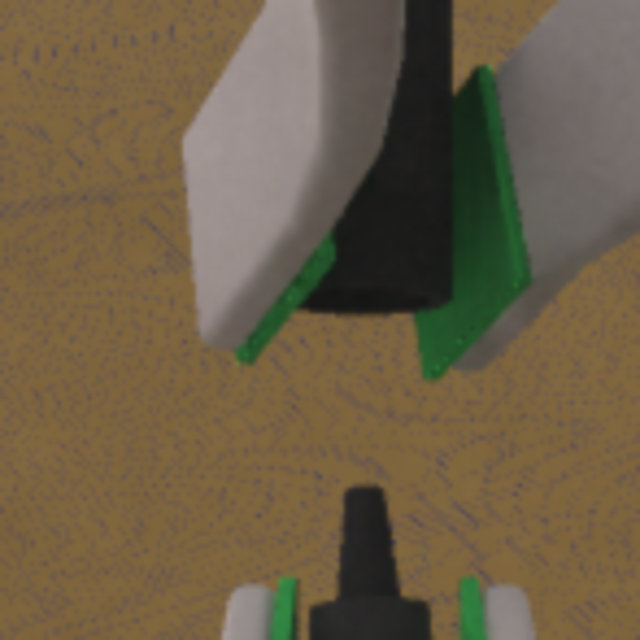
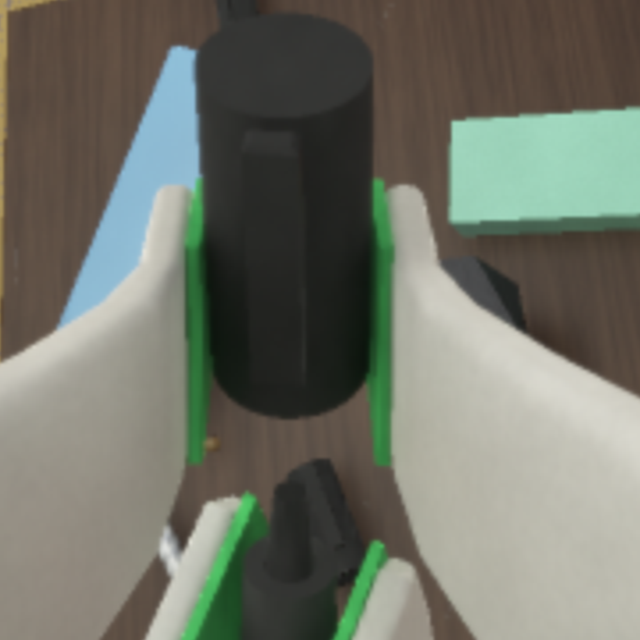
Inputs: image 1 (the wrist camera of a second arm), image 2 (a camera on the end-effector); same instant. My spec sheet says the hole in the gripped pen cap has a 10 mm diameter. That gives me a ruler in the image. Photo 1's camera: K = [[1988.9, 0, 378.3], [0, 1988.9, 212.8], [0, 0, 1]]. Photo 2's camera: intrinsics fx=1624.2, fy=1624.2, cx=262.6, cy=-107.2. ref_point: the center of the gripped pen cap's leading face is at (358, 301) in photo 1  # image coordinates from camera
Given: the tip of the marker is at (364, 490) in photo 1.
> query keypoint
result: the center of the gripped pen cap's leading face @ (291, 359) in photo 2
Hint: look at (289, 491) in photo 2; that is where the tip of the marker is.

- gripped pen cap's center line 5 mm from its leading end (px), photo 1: (359, 231)
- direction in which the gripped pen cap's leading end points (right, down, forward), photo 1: [-0.01, 0.98, -0.20]
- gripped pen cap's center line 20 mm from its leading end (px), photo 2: (286, 169)
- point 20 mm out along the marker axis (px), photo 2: (290, 292)
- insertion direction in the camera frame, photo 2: [0.00, 0.94, 0.35]
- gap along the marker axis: 13.5 mm
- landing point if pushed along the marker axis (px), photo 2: (290, 491)
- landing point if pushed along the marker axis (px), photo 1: (366, 490)

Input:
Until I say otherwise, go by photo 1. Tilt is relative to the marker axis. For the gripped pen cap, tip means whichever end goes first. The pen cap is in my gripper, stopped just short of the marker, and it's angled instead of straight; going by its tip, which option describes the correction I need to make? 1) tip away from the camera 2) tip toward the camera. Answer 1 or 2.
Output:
2

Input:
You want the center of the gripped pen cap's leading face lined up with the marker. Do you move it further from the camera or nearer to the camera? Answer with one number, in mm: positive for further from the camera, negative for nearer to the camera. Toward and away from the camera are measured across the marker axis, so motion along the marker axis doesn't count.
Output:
0.0

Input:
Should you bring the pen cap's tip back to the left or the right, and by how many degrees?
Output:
The right, 3°
